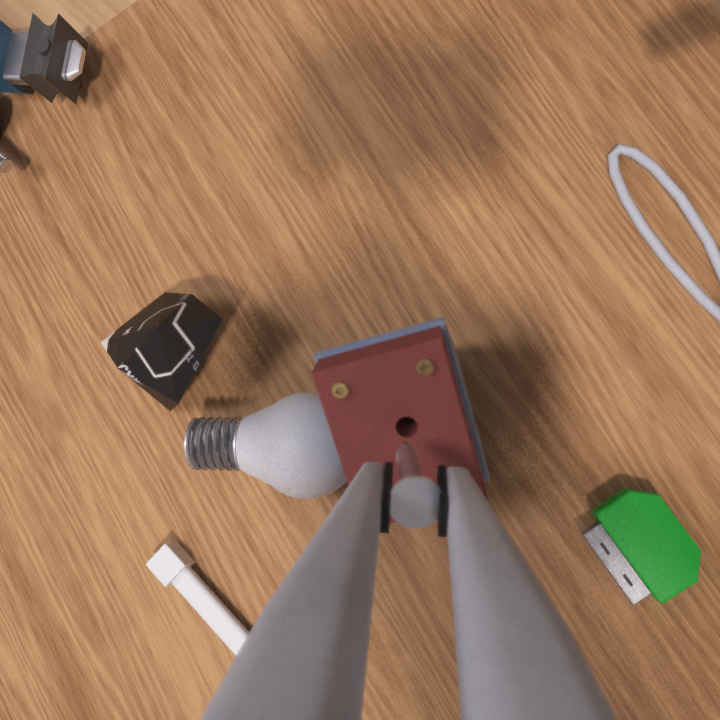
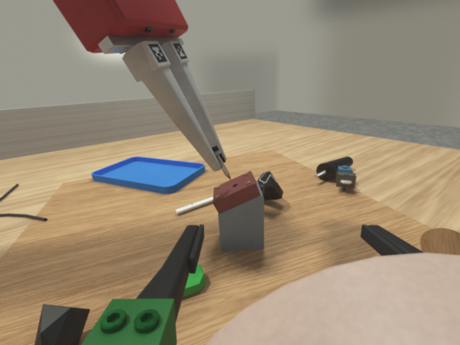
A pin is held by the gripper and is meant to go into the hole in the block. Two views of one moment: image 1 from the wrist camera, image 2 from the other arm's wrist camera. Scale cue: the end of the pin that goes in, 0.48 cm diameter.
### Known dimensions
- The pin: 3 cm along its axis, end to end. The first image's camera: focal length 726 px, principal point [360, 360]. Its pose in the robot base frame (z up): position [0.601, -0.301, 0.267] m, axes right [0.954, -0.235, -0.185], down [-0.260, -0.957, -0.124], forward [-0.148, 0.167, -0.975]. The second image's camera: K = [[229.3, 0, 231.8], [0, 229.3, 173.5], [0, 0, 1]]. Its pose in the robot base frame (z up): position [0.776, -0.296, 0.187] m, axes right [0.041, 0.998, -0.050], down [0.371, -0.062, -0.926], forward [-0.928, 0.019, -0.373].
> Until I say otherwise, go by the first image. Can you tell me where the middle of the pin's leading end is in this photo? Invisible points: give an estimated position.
[404, 442]
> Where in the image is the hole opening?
[406, 427]
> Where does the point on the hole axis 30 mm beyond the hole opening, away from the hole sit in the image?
[404, 481]
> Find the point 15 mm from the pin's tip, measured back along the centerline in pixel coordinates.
[409, 470]
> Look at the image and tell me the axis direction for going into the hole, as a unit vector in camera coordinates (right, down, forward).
[0.08, -0.26, 0.96]
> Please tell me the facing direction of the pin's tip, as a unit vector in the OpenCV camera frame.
[-0.01, -0.27, 0.96]
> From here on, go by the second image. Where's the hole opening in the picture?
[234, 185]
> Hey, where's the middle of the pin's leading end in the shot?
[230, 179]
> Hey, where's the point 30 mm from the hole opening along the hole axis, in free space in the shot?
[220, 158]
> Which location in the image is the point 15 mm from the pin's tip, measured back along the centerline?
[222, 166]
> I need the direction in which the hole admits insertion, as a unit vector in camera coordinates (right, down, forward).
[0.44, 0.83, 0.35]
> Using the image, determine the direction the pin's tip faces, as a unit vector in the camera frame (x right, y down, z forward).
[0.47, 0.78, 0.42]
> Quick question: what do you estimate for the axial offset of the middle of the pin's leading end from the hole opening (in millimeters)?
6.8
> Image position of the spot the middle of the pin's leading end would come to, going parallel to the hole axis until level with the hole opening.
[233, 185]
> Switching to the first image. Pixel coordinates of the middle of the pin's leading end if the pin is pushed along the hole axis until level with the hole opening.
[404, 431]
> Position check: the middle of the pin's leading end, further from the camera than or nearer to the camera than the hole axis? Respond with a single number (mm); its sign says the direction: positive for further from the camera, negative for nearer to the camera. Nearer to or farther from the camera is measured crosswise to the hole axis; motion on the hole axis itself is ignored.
1.2
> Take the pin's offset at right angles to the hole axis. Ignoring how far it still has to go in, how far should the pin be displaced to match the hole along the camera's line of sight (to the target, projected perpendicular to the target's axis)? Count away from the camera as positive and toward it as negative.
-1.2 mm
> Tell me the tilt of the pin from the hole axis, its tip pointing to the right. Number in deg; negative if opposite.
-5
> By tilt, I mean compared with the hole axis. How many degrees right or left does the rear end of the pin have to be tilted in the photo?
5° left.
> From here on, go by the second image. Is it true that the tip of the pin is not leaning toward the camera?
Yes
